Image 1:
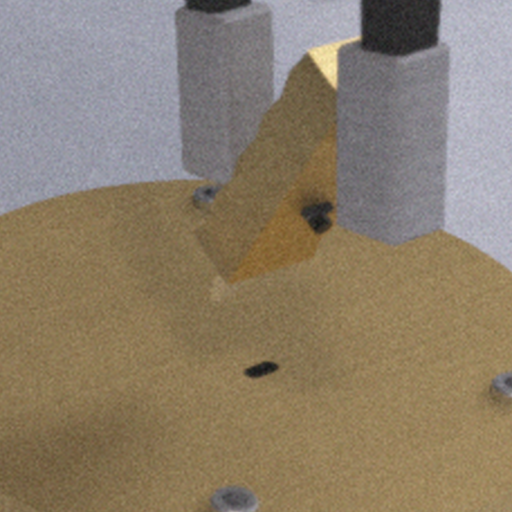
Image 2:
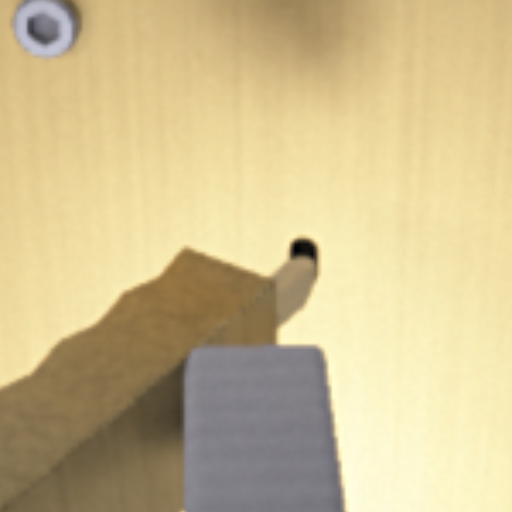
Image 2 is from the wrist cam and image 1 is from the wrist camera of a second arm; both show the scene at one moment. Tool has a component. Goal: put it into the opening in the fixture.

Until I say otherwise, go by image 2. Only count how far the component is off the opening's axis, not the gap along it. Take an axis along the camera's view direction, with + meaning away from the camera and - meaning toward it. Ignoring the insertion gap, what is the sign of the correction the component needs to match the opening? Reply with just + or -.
+

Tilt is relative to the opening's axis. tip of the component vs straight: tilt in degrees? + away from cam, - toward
-7°

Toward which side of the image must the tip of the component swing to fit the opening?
Left
